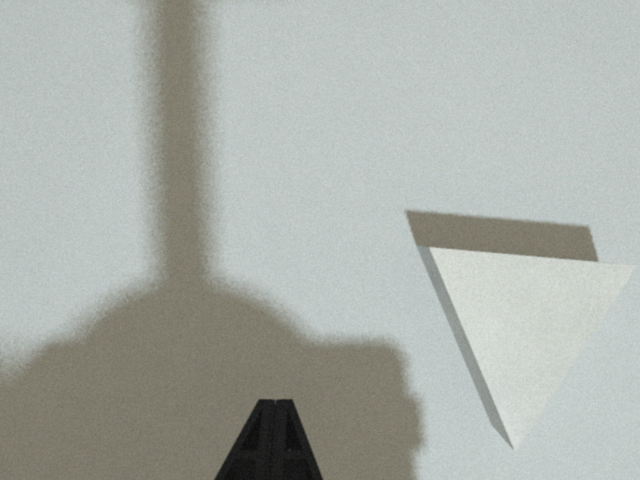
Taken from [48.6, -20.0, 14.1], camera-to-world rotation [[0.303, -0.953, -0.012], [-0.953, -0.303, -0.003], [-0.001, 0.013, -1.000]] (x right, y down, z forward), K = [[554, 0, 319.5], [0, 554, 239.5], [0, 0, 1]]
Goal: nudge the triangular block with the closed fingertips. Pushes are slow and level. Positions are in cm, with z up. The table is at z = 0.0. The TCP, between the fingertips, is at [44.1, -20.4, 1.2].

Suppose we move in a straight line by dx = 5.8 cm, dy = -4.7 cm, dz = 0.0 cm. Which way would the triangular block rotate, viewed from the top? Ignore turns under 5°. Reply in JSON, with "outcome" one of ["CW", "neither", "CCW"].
{"outcome": "CW"}
